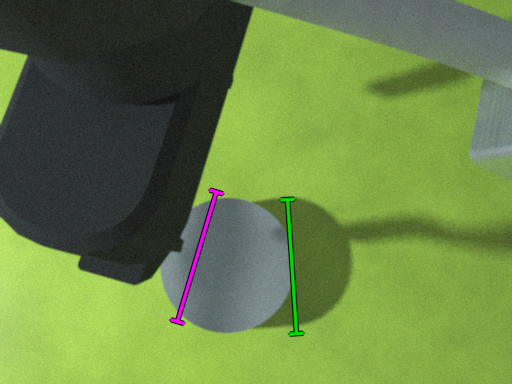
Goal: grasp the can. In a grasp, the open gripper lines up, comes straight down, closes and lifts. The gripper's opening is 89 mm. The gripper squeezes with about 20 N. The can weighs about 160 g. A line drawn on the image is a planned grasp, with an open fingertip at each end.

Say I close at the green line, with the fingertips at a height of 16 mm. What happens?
A finger catches its edge, and pushes it aside.
